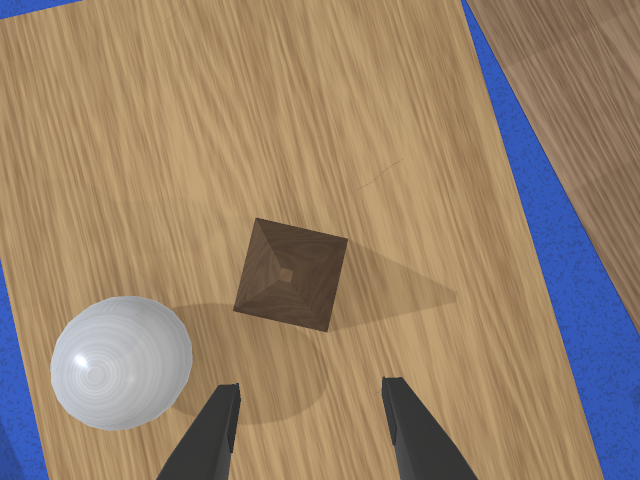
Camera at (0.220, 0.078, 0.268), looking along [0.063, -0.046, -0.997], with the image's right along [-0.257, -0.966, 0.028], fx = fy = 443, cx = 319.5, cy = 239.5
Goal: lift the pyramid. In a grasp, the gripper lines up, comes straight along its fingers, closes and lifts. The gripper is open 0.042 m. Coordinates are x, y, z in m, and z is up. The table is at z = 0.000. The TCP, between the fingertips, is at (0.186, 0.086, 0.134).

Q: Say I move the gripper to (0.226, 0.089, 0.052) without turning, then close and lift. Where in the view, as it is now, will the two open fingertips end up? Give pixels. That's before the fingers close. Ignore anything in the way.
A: (239, 267) and (325, 264)

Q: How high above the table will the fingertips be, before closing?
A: 0.052 m

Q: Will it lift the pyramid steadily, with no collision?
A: Yes.

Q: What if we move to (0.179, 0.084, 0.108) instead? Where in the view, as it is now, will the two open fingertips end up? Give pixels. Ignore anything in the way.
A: (262, 391) and (380, 386)

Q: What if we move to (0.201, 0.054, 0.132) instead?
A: (329, 315) and (466, 310)

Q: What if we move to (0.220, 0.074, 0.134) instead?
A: (249, 272) and (388, 267)

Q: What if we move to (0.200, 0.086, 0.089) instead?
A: (248, 327) and (354, 323)
